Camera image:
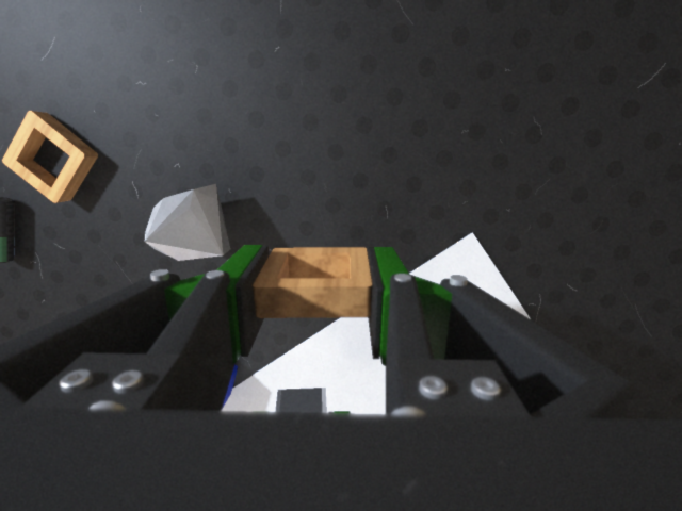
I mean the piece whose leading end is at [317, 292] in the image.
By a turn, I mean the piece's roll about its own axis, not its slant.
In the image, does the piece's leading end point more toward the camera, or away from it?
Away
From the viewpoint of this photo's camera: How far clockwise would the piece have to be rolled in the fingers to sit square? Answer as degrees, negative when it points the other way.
0.0
